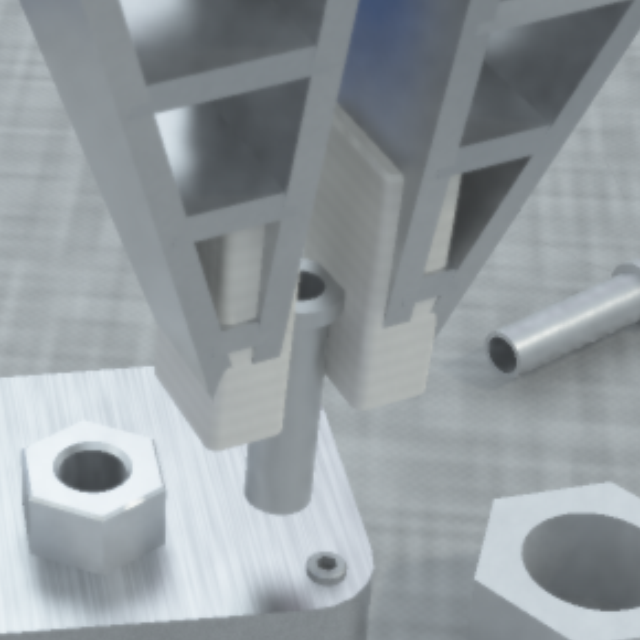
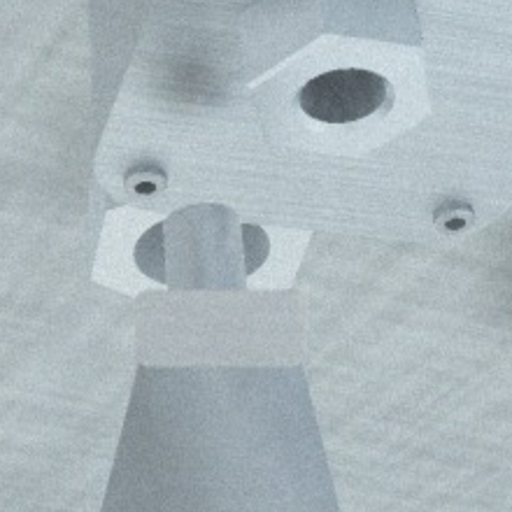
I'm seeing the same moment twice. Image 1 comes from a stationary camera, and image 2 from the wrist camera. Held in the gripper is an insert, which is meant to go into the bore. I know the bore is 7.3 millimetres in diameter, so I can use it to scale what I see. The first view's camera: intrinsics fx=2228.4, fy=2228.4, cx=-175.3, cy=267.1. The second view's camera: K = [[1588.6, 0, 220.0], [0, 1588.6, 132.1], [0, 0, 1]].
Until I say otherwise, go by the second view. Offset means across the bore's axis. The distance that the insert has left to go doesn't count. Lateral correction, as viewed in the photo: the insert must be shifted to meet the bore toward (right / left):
Right
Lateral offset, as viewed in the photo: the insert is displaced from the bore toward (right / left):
Left
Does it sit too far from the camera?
Yes.
